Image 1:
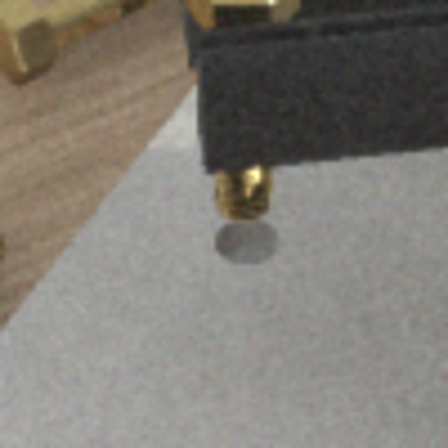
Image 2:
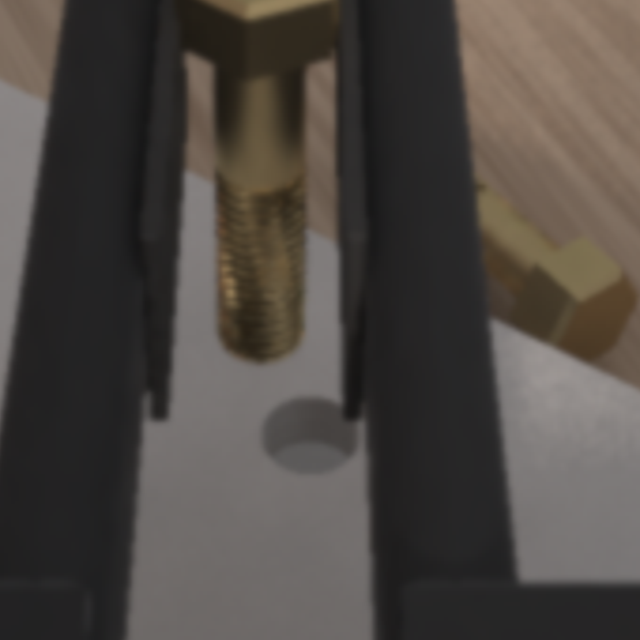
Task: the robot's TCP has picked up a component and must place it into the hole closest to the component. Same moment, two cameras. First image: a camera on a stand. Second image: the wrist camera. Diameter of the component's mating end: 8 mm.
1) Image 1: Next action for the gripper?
Move the component 4.5 mm away from the camera. Then push it straight in.
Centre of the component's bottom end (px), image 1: [243, 202]
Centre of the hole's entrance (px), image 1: [246, 241]
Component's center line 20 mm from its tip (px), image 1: [243, 93]
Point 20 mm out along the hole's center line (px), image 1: [245, 136]
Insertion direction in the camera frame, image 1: [-0.04, 0.83, 0.56]
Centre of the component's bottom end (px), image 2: [261, 332]
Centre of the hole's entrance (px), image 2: [310, 434]
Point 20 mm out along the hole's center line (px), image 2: [311, 274]
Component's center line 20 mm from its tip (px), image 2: [260, 162]
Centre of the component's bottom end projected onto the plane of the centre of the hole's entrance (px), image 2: [261, 427]
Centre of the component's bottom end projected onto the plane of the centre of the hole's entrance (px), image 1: [244, 265]
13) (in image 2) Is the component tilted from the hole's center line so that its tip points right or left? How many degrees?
0°
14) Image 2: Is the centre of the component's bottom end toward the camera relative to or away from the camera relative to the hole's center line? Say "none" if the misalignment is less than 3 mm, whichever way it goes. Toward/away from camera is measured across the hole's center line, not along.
none
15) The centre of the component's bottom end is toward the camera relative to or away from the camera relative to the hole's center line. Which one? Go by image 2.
Away
